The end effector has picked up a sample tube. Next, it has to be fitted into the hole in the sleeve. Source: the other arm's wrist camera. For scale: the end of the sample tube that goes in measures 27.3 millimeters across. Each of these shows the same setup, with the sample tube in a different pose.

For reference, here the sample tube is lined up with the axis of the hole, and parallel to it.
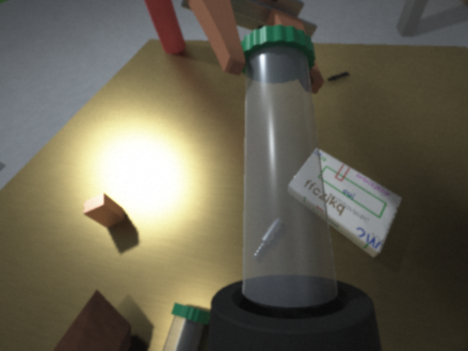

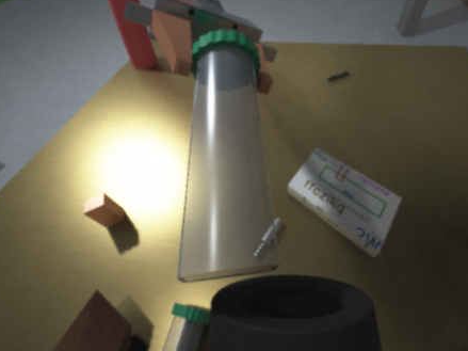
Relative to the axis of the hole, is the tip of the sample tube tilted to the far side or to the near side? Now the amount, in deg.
Near side, 12°
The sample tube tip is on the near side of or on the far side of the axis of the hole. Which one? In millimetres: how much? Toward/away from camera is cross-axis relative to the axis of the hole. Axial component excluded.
Near side, 8.6 mm
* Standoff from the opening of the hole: 6.3 mm

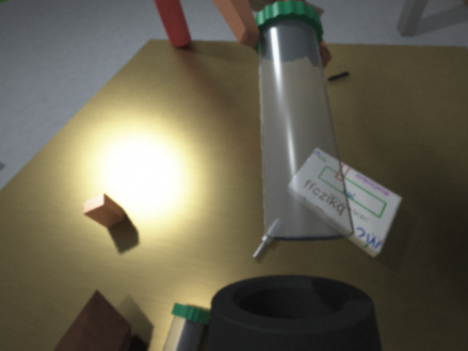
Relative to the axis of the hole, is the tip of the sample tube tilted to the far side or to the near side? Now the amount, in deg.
Near side, 2°
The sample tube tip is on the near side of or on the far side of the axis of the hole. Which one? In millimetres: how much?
Near side, 1.1 mm
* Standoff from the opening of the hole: 14.2 mm

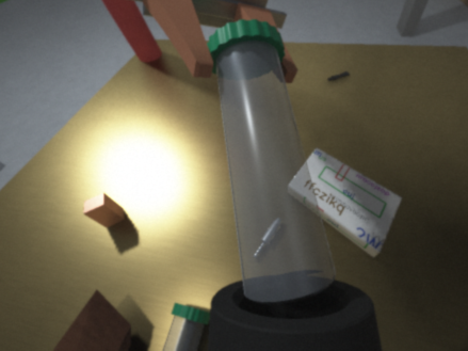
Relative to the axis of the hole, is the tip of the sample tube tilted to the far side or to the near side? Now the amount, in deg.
Far side, 2°
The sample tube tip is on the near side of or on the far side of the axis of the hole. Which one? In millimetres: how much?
Near side, 0.3 mm
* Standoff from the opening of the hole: 2.3 mm
